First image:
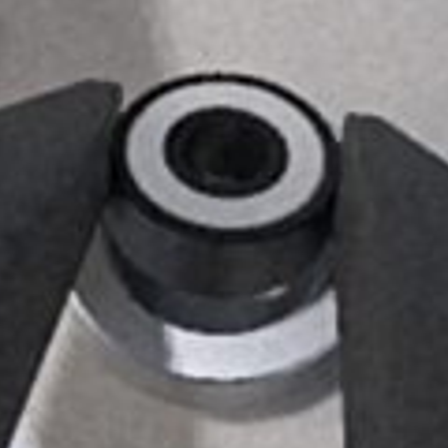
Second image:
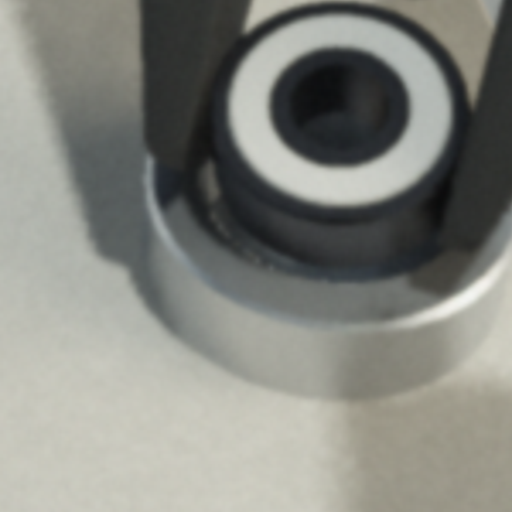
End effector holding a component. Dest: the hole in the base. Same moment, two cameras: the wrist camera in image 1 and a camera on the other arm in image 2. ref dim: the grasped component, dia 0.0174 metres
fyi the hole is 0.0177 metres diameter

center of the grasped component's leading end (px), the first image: x=220, y=208
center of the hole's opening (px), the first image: x=219, y=224
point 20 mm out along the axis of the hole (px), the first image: x=228, y=103
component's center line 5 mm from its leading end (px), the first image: x=224, y=165
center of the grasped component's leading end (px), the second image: x=337, y=154
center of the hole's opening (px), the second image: x=333, y=182
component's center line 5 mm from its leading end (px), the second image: x=338, y=117
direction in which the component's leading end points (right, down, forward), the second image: [0.08, 0.57, 0.82]
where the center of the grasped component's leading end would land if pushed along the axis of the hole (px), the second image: x=333, y=182
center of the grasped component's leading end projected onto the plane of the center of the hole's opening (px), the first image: x=219, y=223
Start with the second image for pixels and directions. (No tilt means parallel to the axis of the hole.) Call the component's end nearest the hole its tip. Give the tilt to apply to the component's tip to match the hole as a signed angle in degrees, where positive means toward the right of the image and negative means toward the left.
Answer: -3°
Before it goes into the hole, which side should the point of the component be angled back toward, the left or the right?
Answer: It should be angled back toward the left.
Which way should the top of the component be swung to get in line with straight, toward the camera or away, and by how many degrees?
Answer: Away from the camera, 16°
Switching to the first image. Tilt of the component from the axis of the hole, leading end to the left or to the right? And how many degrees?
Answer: left, 1 deg
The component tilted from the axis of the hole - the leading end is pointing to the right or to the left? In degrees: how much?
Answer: left, 1 deg
